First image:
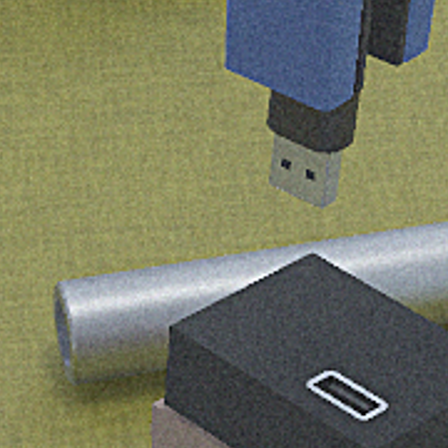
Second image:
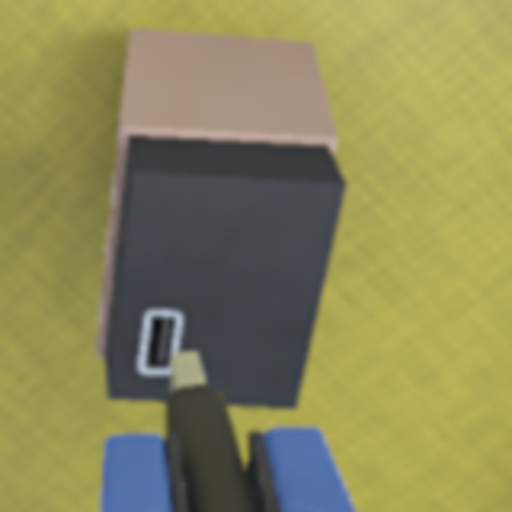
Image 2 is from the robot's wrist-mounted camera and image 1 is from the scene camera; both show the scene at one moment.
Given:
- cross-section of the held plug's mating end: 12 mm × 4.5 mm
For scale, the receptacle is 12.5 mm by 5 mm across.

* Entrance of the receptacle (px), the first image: [347, 395]
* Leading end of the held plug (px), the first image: [302, 192]
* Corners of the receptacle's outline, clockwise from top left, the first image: [312, 384], [331, 374], [381, 405], [363, 416]
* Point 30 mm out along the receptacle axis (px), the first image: [362, 256]
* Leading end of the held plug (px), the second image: [184, 381]
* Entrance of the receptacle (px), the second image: [160, 342]
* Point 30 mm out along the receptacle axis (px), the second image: [173, 431]
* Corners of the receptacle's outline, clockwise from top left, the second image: [151, 315], [176, 316], [169, 369], [144, 368]
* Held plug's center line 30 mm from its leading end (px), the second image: [211, 493]
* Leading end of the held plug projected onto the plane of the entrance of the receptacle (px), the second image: [166, 277]
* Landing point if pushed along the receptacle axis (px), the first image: [285, 359]
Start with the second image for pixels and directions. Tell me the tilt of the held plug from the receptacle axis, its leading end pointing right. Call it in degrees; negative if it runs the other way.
-2
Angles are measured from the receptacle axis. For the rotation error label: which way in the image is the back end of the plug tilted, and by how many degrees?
Right, 2°
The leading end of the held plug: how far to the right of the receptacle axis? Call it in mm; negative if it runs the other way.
3.2
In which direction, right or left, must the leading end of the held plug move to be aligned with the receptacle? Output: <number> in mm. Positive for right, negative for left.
-3.2
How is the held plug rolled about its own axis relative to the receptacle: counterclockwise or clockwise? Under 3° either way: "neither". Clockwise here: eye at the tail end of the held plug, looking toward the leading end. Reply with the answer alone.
Counterclockwise
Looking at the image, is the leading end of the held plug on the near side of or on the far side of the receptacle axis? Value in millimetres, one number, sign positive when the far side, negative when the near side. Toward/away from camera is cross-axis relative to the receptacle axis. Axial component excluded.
-14.5
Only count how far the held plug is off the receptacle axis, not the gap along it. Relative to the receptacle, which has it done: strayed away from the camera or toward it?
toward
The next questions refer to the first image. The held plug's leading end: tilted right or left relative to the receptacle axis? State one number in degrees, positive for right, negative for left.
-1
